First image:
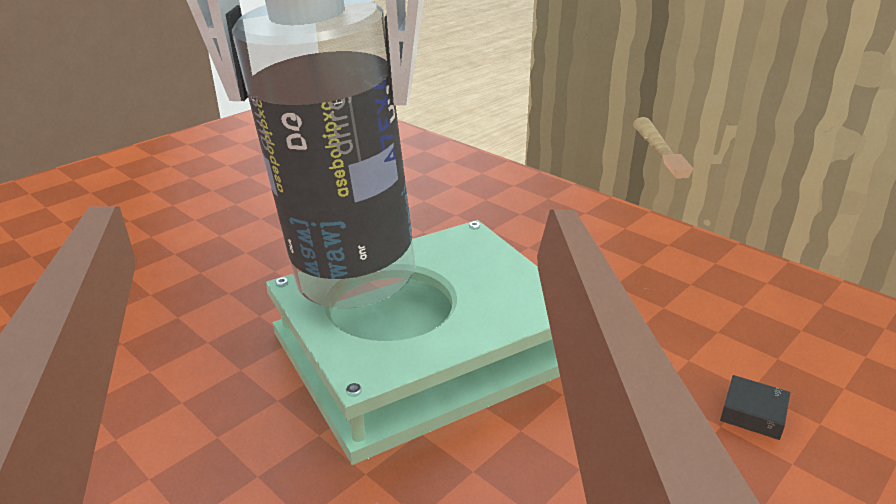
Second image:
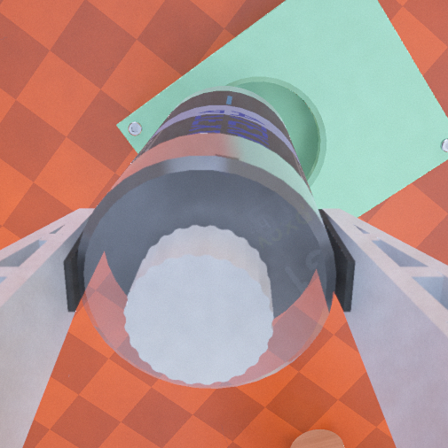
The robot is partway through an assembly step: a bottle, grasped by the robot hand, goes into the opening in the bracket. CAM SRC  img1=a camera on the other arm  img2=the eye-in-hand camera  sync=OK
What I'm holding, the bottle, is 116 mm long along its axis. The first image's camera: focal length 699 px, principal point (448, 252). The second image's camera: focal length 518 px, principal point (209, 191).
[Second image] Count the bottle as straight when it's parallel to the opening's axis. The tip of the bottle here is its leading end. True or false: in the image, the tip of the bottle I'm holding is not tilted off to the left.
True
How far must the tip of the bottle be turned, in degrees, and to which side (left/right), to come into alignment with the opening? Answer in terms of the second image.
4 degrees, left
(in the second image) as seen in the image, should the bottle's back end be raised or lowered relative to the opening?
it should be raised.
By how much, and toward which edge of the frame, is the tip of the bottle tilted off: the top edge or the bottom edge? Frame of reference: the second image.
4° toward the top edge
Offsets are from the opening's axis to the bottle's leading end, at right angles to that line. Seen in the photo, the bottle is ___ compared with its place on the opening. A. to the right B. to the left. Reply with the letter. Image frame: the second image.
B
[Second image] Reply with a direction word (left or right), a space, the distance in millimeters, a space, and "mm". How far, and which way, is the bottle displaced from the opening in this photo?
left 13.6 mm
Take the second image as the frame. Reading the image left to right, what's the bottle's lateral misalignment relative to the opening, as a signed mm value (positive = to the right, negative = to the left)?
-13.6 mm
